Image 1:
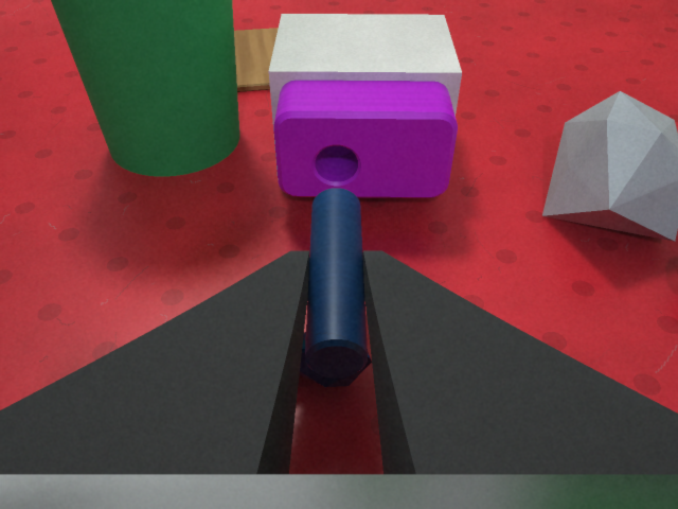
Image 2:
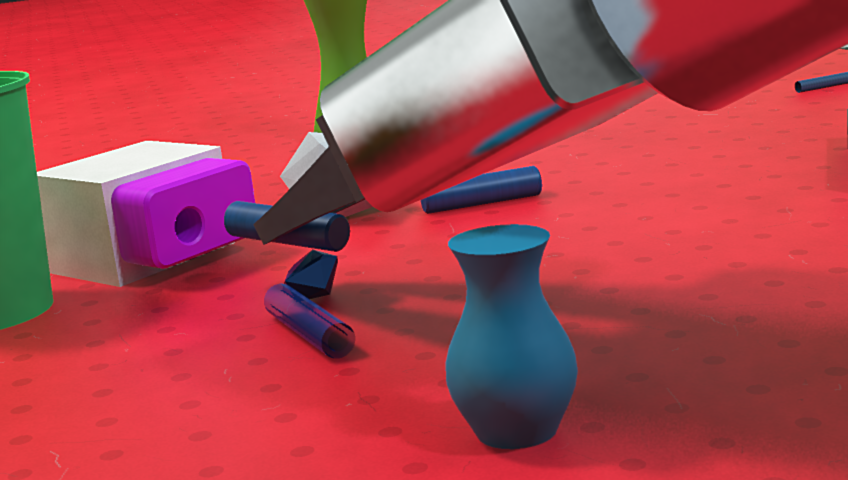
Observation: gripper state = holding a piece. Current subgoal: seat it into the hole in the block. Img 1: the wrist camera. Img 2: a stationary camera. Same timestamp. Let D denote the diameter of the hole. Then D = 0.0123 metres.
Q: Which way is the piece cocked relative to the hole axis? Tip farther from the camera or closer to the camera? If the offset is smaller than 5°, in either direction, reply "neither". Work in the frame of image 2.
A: neither
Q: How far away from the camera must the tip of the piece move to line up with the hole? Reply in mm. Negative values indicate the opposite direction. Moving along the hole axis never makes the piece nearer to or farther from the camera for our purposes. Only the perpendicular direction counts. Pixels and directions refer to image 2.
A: +1
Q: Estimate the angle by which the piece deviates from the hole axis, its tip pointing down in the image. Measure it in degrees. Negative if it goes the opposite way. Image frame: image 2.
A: 0
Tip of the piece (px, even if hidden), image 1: [336, 205]
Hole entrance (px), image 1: [336, 165]
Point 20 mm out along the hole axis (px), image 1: [335, 210]
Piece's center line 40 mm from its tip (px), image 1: [336, 332]
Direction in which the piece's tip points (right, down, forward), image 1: [0.00, -0.69, 0.72]
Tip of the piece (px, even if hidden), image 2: [235, 218]
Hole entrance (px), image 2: [189, 225]
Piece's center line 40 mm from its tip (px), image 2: [322, 230]
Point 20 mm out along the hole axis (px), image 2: [228, 231]
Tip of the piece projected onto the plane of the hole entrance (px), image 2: [188, 212]
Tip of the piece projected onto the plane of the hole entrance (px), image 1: [337, 151]
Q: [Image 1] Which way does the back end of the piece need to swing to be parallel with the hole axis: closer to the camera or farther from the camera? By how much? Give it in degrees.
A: Closer, 1°
